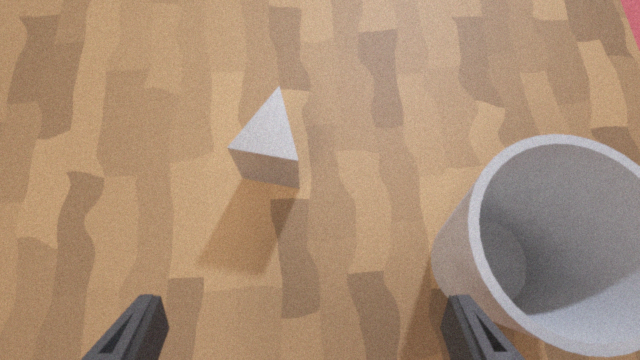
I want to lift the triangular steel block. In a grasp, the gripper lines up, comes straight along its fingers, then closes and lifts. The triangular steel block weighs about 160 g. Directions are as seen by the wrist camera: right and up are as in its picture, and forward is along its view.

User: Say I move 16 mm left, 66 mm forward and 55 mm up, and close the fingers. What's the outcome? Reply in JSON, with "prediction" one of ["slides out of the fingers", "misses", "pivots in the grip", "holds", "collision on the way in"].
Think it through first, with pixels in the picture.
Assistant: Open fingertips: (188, 142) and (364, 144)
Their height above the table: 29 mm
Way in: clear.
The fingers overlap it by 17 mm from their tips.
Width at the pads: 30 mm
Once gripped, the pads press on it head-on.
Weight: about 160 g
Center of mass: (272, 148)
The pads can hold that.
Answer: {"prediction": "holds"}

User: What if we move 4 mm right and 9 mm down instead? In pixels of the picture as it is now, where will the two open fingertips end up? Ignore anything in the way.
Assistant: (178, 341) and (456, 340)

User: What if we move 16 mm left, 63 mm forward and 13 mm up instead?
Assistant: (186, 234) and (364, 235)
